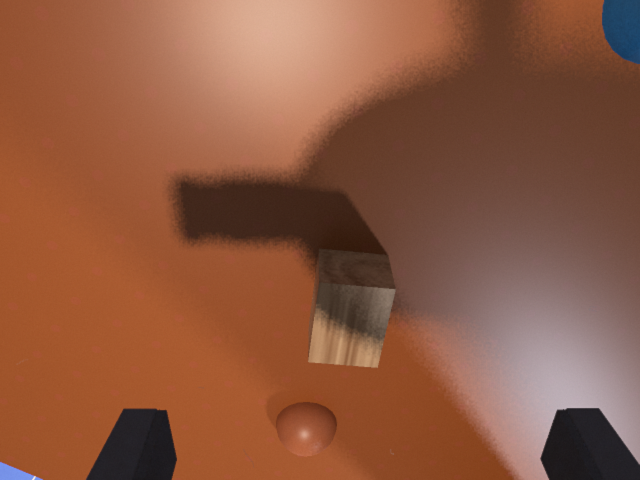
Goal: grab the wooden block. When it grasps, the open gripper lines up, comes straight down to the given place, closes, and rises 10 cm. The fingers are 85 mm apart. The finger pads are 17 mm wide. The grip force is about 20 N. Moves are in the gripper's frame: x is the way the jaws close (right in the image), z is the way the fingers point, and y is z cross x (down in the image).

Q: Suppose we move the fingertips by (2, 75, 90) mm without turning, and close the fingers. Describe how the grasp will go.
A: The fingers miss it, and close on air.

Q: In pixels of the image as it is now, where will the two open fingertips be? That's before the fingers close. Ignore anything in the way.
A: (248, 379) and (437, 379)

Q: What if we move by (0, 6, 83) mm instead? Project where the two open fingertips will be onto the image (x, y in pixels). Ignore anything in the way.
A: (228, 259) and (458, 259)

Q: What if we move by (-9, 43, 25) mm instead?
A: (182, 459) and (455, 458)
